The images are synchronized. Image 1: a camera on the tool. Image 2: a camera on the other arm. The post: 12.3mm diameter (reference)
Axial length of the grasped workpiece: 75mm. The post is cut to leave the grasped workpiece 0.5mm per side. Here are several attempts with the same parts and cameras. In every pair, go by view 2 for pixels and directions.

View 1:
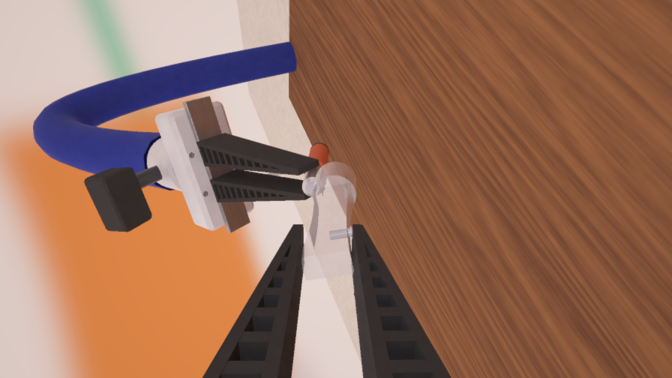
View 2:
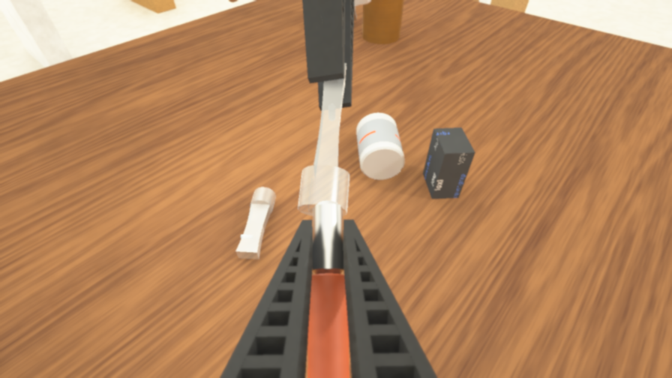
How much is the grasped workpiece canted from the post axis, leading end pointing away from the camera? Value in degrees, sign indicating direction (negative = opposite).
+3.2
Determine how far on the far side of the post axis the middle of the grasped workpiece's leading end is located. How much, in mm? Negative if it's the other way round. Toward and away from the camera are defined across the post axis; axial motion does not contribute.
+14.2
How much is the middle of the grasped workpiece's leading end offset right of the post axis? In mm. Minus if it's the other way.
-2.4
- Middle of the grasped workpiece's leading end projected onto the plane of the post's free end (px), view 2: [322, 214]
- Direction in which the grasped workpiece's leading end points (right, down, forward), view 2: [-0.08, 0.94, -0.32]

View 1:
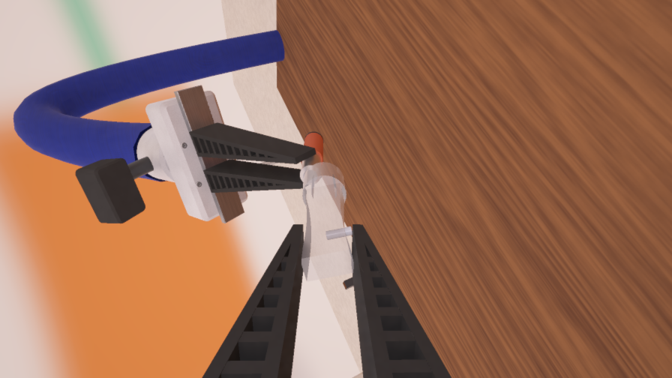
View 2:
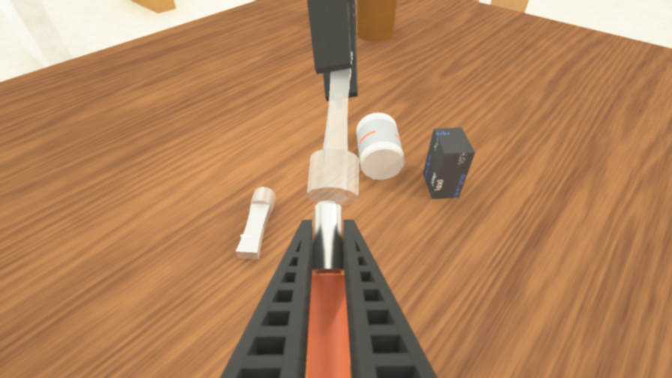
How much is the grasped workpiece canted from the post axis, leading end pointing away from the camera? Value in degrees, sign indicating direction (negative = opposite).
-0.5
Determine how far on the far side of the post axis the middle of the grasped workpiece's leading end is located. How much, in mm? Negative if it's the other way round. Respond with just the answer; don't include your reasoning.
+7.4
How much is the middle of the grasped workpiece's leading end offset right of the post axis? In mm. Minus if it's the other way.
+2.0
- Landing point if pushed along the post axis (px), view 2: [332, 209]
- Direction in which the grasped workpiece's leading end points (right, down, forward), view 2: [-0.06, 0.92, -0.38]

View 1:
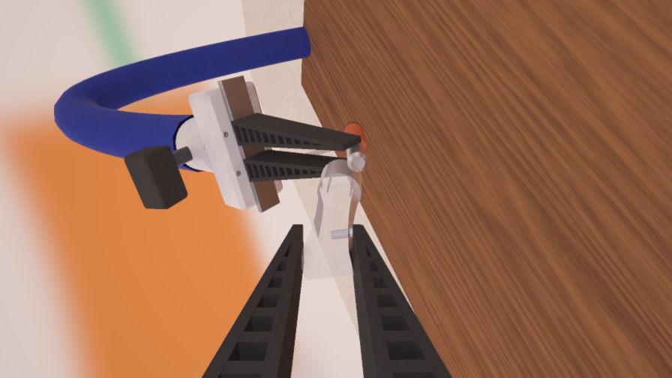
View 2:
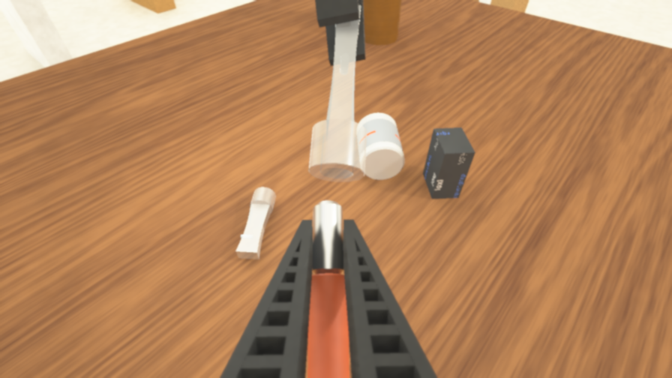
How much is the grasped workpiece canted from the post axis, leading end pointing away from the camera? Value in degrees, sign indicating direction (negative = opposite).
+5.4
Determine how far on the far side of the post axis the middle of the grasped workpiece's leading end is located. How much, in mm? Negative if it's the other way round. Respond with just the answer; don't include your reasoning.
-10.3
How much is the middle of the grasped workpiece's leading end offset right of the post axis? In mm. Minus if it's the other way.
+3.7
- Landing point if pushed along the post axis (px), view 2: [336, 195]
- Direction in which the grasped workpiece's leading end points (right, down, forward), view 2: [-0.07, 0.96, -0.28]

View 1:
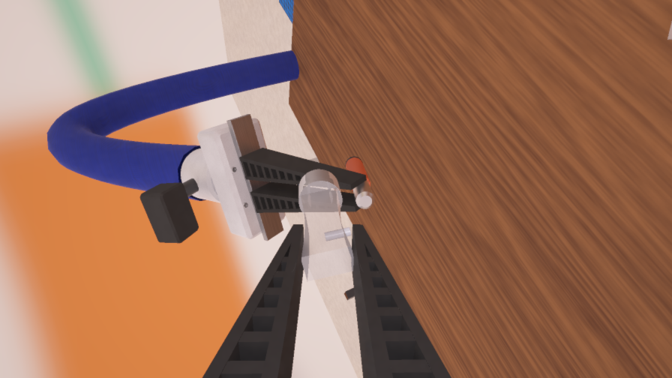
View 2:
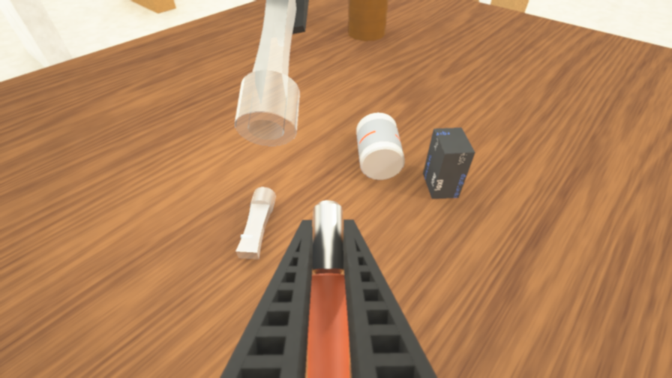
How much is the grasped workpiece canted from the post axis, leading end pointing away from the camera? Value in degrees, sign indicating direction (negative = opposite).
-2.3
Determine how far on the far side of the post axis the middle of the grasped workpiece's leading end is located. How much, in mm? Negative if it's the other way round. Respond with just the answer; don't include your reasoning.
-23.6
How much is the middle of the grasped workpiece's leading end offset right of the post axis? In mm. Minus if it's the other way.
-25.2
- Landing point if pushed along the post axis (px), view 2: [262, 179]
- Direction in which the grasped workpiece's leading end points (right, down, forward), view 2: [-0.02, 0.91, -0.41]
